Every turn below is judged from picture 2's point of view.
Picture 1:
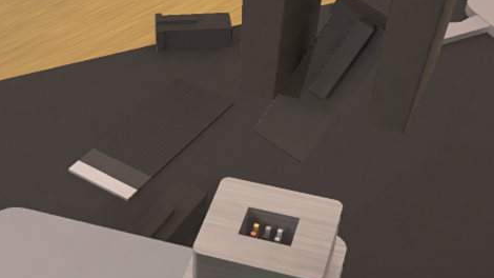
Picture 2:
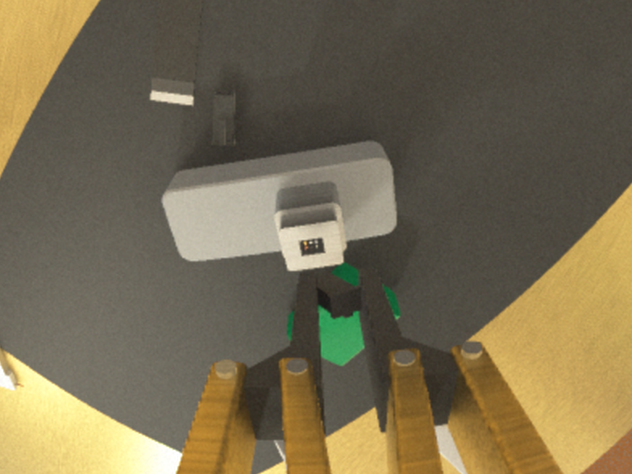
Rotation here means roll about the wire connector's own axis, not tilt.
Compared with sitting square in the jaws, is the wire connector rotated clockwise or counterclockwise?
Counterclockwise
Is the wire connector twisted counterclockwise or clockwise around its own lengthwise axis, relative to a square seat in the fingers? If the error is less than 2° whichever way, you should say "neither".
Counterclockwise
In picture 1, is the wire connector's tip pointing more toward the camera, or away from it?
Away
